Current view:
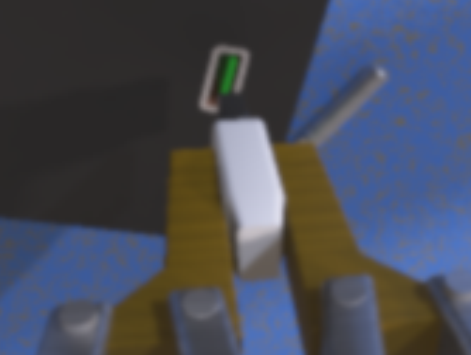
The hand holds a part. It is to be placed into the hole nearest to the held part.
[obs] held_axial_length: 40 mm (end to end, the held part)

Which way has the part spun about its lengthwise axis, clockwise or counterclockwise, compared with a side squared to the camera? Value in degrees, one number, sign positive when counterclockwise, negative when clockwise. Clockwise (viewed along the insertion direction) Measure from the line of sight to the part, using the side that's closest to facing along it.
-10

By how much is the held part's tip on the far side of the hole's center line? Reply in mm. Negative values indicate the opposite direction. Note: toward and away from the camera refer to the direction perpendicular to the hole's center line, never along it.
0.7

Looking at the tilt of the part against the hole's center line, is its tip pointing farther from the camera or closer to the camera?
Farther

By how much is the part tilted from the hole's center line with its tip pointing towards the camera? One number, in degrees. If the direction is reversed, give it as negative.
-4

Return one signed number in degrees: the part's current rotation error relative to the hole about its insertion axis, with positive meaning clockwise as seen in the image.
-13

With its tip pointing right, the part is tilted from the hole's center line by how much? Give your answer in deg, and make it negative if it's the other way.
-1

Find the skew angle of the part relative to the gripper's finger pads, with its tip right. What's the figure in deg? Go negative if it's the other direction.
-1

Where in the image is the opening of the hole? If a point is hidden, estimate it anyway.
[224, 80]

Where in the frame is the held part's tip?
[230, 120]

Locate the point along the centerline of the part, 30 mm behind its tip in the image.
[251, 215]

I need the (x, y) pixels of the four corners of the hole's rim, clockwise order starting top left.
[219, 50], [243, 54], [229, 108], [205, 105]

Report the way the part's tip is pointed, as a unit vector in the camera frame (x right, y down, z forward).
[-0.15, -0.47, 0.87]

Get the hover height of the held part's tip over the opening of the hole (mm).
13.1 mm

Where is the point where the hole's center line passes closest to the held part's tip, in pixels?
[230, 117]

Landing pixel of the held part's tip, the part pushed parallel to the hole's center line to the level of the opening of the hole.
[223, 83]

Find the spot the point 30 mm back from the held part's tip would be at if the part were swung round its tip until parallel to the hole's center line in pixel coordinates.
[248, 225]
